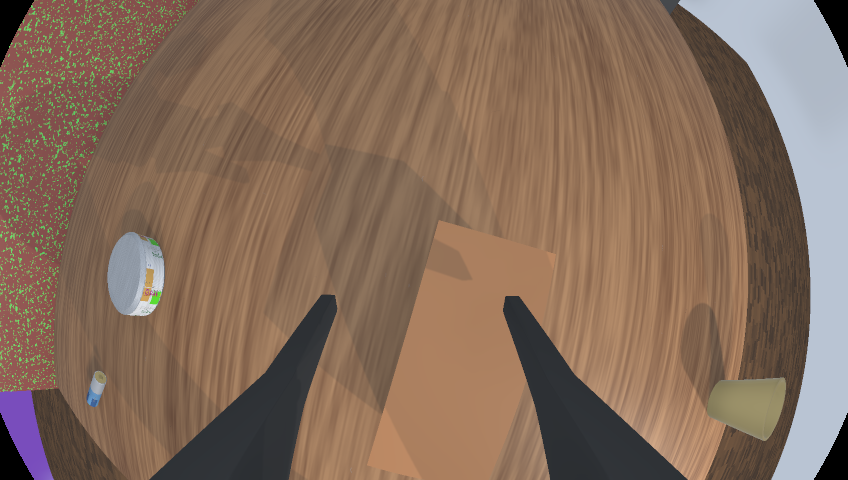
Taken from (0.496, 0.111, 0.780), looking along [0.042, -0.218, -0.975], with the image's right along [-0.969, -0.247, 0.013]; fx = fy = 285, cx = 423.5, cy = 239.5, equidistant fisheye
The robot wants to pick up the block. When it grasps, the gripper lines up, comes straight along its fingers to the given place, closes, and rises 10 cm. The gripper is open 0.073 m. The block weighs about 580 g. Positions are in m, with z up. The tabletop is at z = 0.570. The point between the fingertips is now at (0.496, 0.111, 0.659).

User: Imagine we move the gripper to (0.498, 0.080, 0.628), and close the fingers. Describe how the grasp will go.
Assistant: A finger hits the block on the way in.

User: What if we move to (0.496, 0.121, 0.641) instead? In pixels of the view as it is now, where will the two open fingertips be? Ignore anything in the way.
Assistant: (341, 322) and (489, 323)

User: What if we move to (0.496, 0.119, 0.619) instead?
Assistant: (352, 315) and (481, 316)
